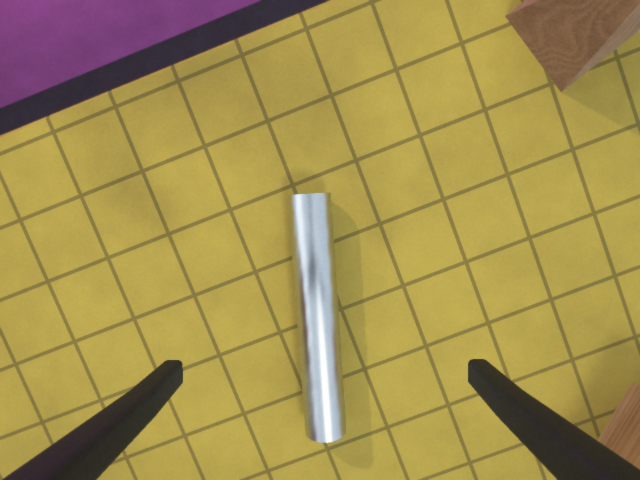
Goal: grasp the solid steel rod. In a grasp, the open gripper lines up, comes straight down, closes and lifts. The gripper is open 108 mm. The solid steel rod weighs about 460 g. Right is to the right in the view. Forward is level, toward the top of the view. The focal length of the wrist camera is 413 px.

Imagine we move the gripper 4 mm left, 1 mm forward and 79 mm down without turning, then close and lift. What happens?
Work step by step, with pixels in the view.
Open fingertips: (222, 314) and (412, 313)
Their height above the table: 8 mm
Way in: clear.
The fingers overlap it by 15 mm from their tips.
Width at the pads: 23 mm
Once gripped, the pads press on it head-on.
Weight: about 460 g
Center of mass: (317, 315), 0 mm horizontally from the middle of where it's gripped
The pads can hold that.
Answer: It's held firmly, and lifts cleanly.

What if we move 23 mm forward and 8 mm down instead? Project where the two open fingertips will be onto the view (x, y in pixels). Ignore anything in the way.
(188, 308) and (462, 307)

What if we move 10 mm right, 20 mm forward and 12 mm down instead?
(215, 314) and (484, 312)

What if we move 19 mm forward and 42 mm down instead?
(211, 298) and (438, 297)

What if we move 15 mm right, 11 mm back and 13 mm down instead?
(230, 387) and (493, 386)

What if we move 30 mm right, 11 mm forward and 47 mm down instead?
(275, 312) and (496, 311)

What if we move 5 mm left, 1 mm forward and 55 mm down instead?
(210, 328) and (421, 327)

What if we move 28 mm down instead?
(204, 347) and (446, 346)

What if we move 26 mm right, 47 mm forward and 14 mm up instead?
(242, 253) and (565, 251)
